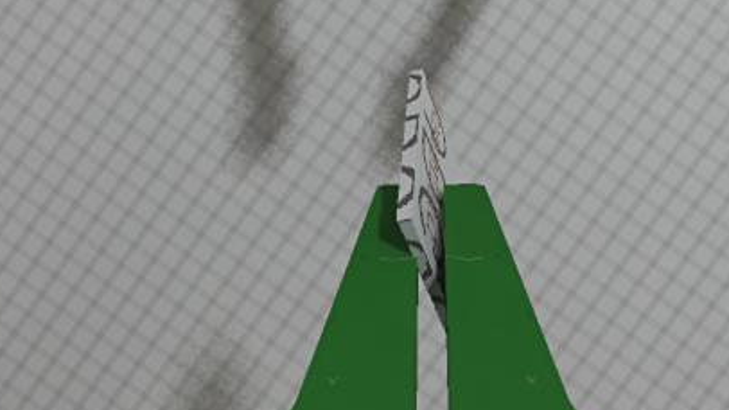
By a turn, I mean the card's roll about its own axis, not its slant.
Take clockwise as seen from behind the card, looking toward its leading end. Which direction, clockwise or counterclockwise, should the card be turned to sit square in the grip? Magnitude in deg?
Clockwise, 17.0 degrees
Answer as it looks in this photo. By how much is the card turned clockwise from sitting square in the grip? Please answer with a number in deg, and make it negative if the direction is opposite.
-17.0
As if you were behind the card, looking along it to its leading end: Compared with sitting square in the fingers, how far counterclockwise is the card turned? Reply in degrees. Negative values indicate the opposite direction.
17.0
